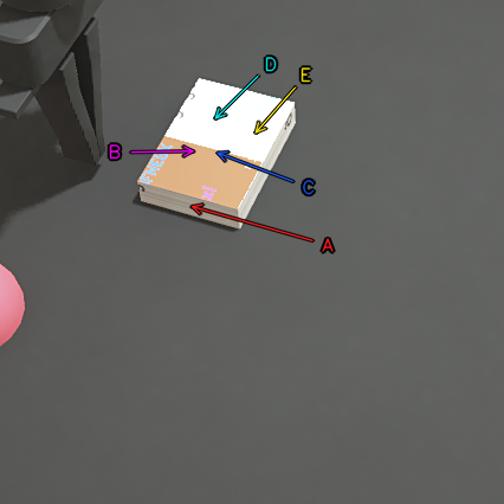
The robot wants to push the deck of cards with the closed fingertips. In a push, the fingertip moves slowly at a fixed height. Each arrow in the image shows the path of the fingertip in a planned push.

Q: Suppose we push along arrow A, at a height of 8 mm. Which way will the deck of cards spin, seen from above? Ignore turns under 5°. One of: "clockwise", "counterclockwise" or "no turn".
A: clockwise
